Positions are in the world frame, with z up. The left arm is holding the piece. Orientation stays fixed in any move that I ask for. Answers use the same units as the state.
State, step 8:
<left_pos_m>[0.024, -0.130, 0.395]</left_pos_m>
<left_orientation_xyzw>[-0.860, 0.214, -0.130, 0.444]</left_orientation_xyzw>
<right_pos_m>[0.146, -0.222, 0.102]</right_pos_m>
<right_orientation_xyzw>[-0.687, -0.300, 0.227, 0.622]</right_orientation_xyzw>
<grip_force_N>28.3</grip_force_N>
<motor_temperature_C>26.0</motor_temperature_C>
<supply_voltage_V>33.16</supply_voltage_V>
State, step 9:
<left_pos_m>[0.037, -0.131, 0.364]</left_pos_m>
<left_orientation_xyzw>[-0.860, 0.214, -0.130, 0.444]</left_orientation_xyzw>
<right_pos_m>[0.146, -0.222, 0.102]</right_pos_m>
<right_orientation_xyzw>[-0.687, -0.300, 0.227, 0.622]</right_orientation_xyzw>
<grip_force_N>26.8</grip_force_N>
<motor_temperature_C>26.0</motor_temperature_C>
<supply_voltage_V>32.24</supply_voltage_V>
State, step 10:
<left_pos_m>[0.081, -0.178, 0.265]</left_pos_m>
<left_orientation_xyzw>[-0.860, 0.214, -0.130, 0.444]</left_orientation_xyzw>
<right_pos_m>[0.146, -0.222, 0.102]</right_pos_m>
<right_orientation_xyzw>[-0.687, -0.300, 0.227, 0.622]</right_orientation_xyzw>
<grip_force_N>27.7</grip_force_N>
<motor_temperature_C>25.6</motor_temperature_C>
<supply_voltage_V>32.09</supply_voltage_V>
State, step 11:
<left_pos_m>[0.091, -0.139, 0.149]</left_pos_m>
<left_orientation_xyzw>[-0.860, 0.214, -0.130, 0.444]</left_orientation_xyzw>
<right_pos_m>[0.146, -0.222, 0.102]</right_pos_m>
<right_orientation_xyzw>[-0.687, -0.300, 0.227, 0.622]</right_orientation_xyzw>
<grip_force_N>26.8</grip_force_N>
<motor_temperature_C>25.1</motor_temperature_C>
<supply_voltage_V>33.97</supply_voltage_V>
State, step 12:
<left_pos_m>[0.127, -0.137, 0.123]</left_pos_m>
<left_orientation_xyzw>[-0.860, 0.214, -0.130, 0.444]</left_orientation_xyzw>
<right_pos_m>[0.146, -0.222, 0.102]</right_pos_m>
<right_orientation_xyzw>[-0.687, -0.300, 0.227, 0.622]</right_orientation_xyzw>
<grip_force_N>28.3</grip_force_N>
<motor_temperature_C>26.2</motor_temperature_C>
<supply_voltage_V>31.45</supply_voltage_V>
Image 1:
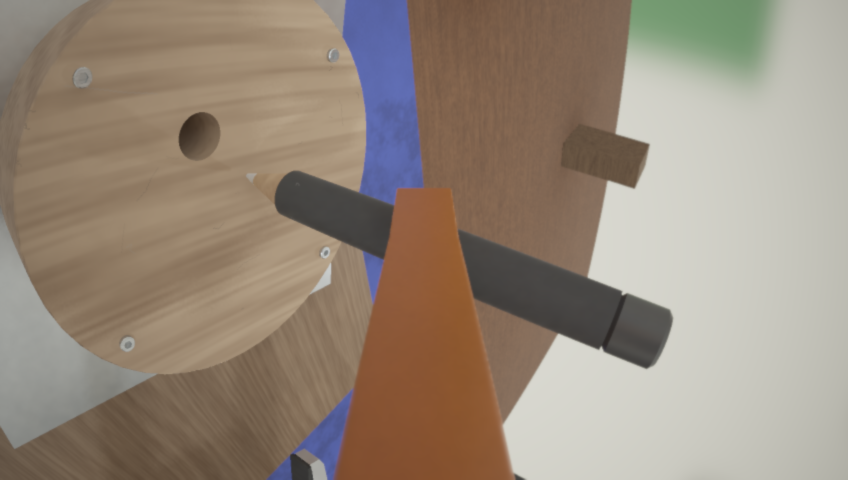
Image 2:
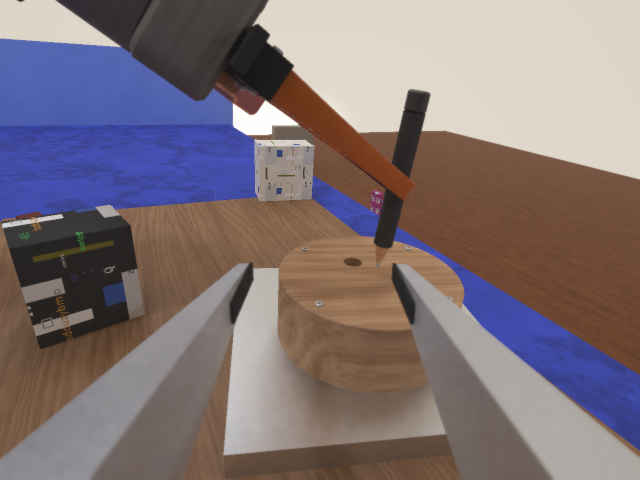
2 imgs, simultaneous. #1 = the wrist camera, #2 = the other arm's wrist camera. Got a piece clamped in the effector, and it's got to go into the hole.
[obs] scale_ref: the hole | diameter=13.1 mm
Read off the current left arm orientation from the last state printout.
[-0.860, 0.214, -0.130, 0.444]
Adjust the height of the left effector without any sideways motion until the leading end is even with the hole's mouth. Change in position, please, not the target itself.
[0.000, 0.000, -0.003]
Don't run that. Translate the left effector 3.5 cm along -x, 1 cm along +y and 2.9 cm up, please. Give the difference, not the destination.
[-0.035, 0.010, 0.029]
